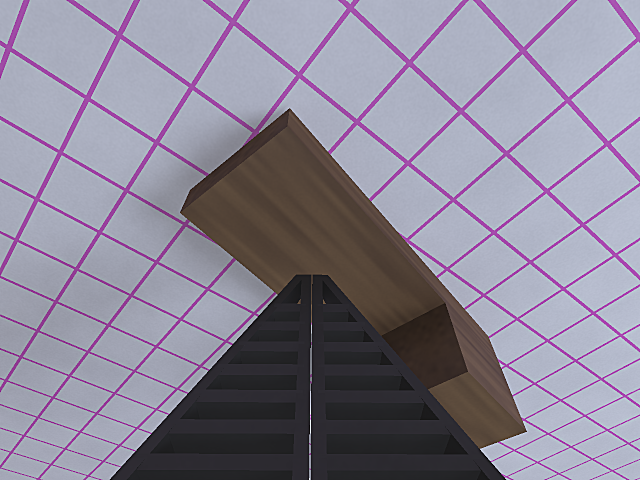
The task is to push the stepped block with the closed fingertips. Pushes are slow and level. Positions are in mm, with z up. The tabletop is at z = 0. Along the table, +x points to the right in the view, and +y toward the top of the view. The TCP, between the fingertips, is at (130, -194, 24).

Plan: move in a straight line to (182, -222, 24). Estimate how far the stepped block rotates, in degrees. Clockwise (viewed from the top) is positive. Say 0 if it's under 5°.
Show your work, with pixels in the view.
The push goes from (311, 282) to (490, 351).
In the view, it goes mostly right.
The center of mass is at (390, 329). Projected to the push's height, it's at (395, 356).
The push's line passes above the center of mass.
Pushing right, above the center of mass, turns it clockwise.
Answer: 18
